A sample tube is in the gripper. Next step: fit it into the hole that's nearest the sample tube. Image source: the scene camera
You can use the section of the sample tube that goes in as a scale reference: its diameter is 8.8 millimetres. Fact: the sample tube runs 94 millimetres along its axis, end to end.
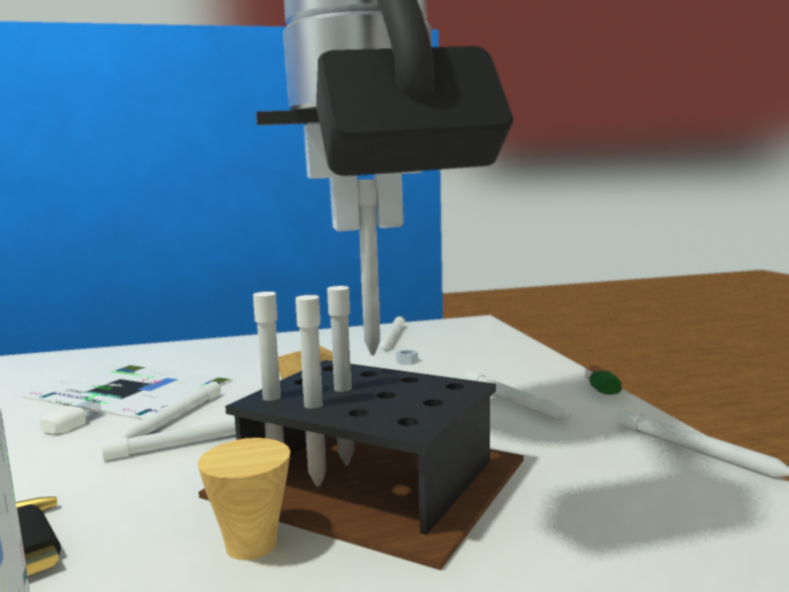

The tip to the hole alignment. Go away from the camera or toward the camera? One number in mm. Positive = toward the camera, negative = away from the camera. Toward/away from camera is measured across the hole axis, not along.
0.2

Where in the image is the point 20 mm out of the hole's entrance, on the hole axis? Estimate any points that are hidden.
(367, 338)

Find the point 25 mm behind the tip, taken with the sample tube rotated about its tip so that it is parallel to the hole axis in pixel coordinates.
(371, 310)

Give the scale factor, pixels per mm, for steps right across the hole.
1.8

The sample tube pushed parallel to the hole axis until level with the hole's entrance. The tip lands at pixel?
(373, 373)

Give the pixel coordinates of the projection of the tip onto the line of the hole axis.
(367, 355)

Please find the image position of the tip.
(372, 355)

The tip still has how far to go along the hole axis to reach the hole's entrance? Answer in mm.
10.6 mm

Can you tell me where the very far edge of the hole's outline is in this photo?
(368, 371)

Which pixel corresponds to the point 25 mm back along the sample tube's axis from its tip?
(371, 310)

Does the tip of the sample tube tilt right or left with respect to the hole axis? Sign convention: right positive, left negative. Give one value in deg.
0

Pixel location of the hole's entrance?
(368, 374)

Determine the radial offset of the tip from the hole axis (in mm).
2.7
